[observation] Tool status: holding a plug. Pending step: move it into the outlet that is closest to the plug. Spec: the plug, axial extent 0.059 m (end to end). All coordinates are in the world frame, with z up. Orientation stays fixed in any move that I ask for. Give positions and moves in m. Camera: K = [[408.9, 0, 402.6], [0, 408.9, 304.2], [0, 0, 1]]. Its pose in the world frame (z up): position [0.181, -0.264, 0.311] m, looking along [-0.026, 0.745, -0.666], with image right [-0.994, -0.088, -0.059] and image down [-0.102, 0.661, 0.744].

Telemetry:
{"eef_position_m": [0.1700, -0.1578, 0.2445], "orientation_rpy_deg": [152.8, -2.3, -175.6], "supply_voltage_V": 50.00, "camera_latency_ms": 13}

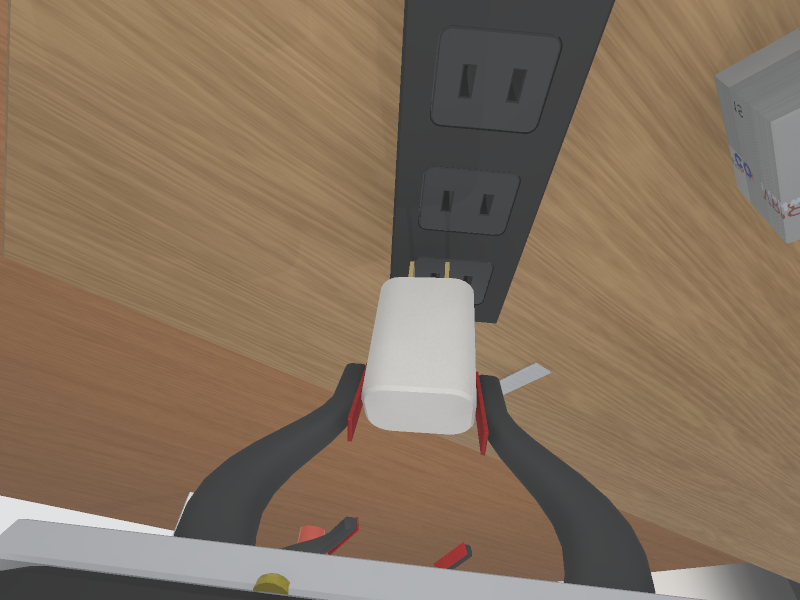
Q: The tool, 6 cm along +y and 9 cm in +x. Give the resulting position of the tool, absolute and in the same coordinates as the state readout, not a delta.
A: [0.2600, -0.0978, 0.2445]
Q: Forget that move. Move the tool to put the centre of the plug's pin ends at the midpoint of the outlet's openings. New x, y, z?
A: [0.1609, -0.1490, 0.2422]
